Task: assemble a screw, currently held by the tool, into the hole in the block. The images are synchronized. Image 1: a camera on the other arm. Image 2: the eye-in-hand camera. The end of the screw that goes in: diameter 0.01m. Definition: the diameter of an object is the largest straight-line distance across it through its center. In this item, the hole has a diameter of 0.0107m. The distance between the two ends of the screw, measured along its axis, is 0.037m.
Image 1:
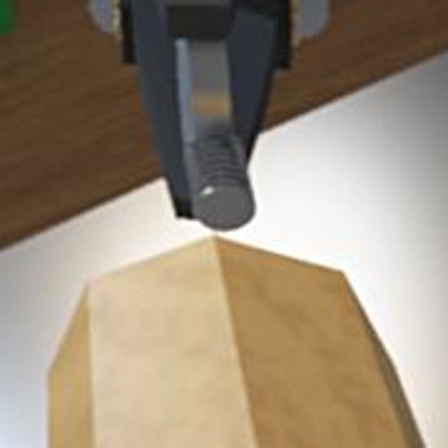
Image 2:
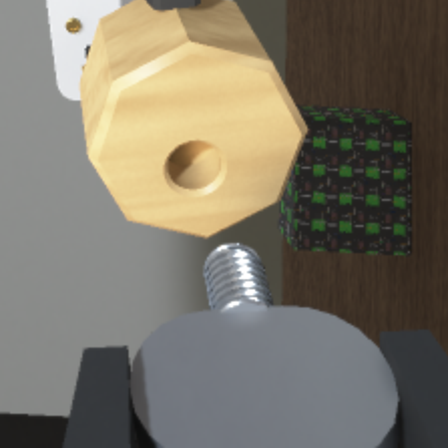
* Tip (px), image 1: (226, 211)
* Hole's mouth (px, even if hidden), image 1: (252, 349)
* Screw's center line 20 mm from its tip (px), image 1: (207, 119)
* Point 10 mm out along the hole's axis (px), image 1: (238, 288)
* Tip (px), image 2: (233, 266)
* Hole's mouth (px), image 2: (195, 168)
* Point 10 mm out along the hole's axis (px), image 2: (206, 201)
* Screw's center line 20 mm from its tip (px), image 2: (255, 370)
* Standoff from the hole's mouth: 25.9 mm
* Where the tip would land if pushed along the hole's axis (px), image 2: (200, 171)
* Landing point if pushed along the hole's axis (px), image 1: (258, 355)
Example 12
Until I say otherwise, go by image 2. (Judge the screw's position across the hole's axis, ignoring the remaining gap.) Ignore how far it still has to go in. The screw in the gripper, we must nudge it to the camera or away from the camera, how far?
To the camera, 1.0 mm.
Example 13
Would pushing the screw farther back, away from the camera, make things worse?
Yes
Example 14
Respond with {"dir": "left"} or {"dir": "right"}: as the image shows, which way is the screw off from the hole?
{"dir": "right"}
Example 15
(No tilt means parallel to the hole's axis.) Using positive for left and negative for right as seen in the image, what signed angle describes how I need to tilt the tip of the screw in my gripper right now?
5°
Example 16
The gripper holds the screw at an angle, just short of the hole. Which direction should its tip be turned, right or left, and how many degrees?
Left, 5 degrees
